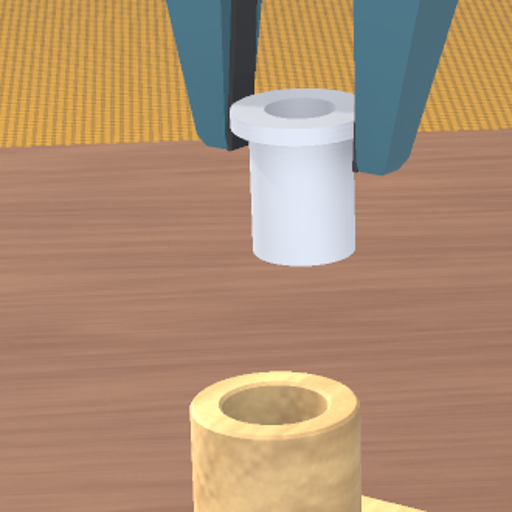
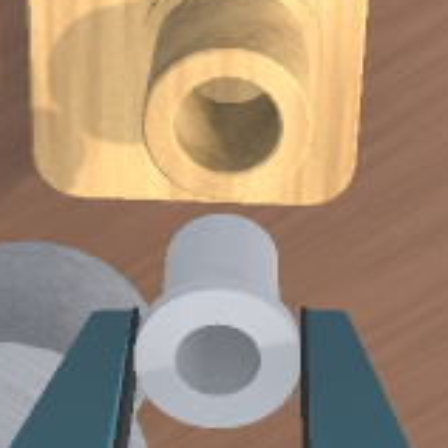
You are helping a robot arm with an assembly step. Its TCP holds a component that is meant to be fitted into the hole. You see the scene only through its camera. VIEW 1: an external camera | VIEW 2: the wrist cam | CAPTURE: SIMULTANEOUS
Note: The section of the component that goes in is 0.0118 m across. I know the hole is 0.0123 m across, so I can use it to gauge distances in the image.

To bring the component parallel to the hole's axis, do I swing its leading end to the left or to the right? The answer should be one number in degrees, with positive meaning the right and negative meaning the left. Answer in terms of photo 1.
0
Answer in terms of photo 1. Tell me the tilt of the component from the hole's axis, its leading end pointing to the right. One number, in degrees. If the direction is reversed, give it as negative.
0
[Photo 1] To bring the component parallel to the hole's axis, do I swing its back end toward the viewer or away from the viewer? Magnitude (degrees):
0°
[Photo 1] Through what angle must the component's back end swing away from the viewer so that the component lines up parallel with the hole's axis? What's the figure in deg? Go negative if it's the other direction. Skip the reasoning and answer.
0
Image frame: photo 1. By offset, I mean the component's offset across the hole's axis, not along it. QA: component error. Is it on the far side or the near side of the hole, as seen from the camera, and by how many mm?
Far side, 6 mm
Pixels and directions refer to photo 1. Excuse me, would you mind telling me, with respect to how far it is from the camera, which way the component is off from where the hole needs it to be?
Too far from the camera
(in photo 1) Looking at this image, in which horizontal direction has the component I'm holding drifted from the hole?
To the right.
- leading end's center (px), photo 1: [304, 248]
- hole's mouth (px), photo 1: [274, 402]
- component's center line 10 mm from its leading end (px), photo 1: [301, 166]
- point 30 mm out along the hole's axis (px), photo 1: [268, 155]
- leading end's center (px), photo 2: [222, 261]
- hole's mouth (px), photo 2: [226, 127]
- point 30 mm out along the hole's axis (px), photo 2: [217, 274]
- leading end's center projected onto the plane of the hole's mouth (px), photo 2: [226, 183]
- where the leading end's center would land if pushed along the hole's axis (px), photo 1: [307, 381]
